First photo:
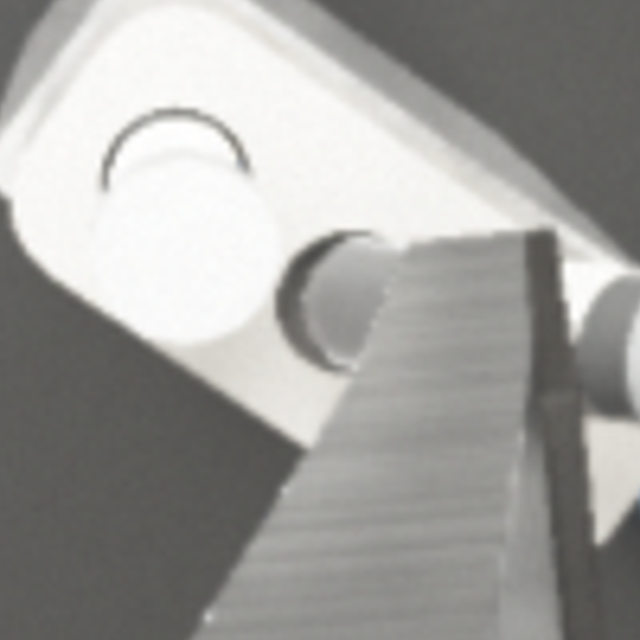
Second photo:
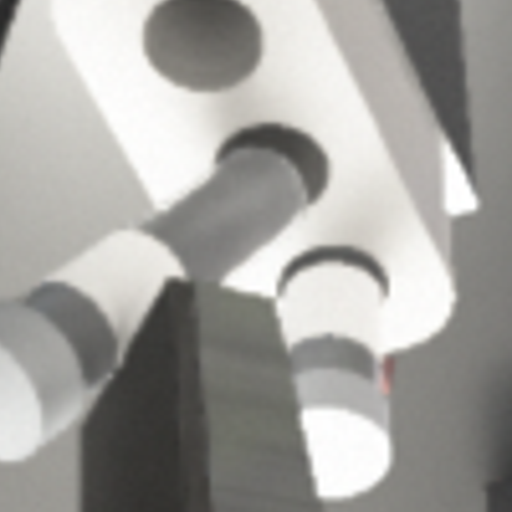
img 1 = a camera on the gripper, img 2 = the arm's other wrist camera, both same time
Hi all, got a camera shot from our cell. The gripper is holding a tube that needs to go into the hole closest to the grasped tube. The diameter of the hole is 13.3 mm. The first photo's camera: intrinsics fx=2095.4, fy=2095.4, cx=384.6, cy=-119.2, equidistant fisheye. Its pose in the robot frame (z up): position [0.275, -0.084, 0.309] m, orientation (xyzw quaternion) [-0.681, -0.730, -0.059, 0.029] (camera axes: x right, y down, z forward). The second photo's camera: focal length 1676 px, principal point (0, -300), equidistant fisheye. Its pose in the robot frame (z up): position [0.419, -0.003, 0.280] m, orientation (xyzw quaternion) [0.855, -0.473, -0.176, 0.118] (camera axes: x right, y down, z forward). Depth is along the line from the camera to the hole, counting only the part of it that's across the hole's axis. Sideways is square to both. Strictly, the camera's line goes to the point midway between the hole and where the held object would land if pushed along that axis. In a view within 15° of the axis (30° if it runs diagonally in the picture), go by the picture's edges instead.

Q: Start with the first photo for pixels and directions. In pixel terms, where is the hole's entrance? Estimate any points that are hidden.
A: (350, 303)
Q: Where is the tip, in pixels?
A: (353, 302)
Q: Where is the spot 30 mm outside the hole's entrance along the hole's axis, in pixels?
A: (393, 401)
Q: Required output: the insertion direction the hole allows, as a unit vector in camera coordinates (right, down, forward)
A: [-0.12, -0.05, 0.99]
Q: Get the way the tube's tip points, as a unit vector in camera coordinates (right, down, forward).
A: [-0.59, 0.07, 0.80]
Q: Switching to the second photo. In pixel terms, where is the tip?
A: (266, 190)
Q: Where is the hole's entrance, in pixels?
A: (271, 171)
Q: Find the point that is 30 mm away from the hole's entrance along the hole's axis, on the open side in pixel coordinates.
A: (252, 355)
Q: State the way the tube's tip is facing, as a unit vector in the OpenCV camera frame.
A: [0.64, -0.17, 0.75]
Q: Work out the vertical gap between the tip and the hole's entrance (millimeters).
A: 3 mm
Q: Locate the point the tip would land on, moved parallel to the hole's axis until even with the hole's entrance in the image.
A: (268, 175)
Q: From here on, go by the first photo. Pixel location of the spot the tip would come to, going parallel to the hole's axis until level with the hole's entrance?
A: (350, 294)
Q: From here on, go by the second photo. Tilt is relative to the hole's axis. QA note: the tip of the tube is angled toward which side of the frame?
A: Right
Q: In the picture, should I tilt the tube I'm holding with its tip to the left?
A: Yes
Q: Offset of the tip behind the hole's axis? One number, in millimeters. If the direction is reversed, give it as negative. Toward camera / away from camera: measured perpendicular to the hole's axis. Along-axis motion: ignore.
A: 1
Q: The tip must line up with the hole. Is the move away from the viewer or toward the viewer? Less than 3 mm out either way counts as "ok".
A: ok
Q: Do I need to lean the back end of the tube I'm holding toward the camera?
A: No.
